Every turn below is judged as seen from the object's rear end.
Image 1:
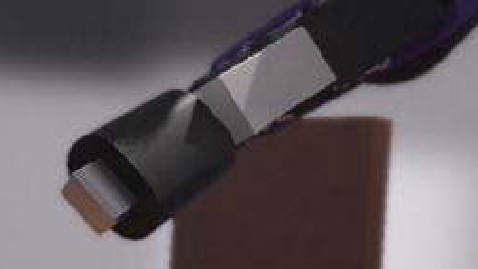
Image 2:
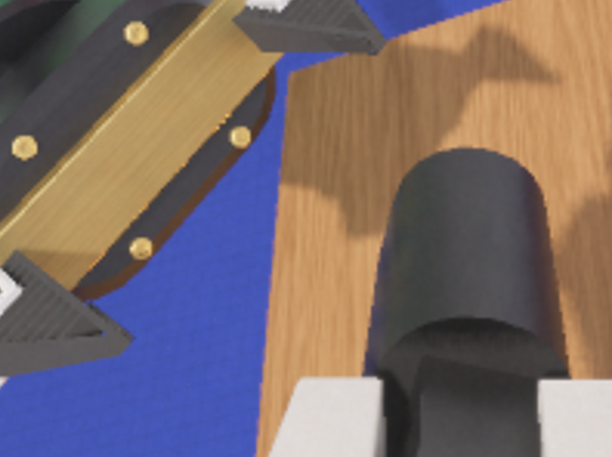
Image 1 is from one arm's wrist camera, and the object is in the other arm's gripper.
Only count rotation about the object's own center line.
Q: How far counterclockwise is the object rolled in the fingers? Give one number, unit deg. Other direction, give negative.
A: -14.3

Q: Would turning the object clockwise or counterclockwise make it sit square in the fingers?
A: counterclockwise

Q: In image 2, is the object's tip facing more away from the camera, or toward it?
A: away
